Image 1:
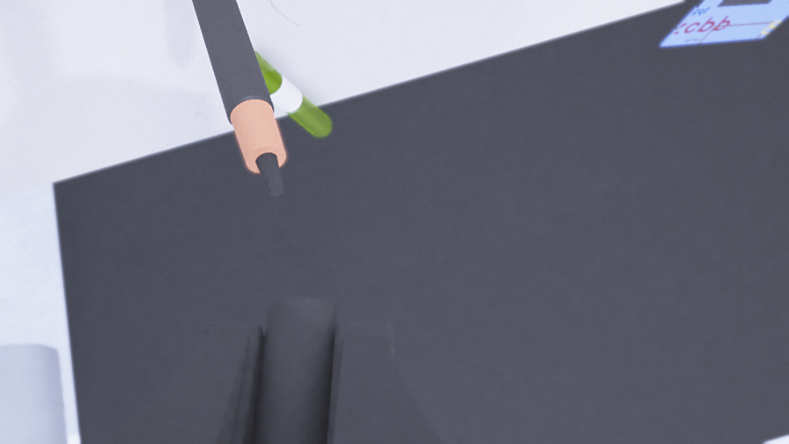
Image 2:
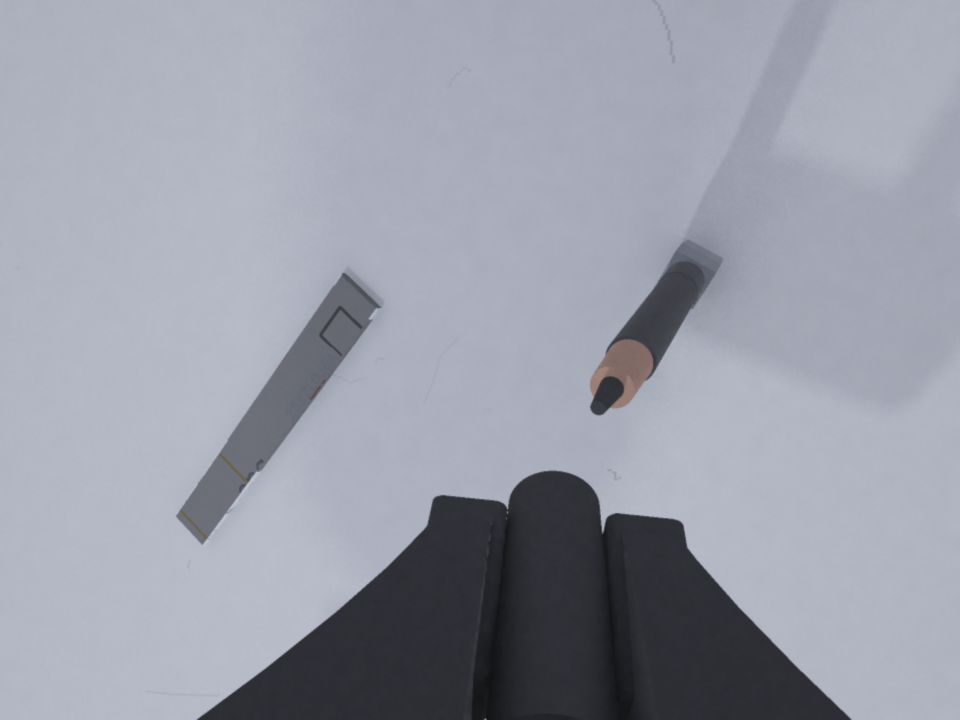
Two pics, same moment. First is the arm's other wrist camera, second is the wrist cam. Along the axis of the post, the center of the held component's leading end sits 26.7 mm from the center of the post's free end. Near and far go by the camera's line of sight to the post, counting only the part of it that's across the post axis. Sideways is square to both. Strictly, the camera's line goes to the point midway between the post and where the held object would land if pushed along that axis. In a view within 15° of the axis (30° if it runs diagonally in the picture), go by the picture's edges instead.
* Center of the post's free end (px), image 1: [277, 192]
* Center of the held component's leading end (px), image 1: [303, 311]
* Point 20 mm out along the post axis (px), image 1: [305, 278]
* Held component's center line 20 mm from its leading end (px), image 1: [293, 429]
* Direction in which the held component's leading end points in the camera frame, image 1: [0.00, -0.83, 0.55]
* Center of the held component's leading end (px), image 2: [553, 506]
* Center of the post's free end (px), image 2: [597, 408]
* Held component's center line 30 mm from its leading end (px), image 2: [552, 714]
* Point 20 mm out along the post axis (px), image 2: [556, 469]
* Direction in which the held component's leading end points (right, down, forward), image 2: [0.10, -0.44, 0.89]
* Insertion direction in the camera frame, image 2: [0.44, -0.37, 0.82]
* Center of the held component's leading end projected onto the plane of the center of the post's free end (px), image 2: [609, 417]
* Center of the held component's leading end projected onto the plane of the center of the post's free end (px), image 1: [265, 191]
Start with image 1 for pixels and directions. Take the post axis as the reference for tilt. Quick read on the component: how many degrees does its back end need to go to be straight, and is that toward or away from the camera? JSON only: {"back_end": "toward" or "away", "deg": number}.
{"back_end": "away", "deg": 2}
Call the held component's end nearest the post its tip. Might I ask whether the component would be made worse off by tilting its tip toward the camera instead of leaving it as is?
No
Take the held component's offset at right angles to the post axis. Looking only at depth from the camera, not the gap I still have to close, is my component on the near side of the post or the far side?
It's on the near side.
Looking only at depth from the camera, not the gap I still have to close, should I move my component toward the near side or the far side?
Toward the far side.
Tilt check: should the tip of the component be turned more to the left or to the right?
left
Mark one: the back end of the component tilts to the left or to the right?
left
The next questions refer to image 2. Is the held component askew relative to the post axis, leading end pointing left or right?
Left
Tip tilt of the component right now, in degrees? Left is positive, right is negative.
+19°
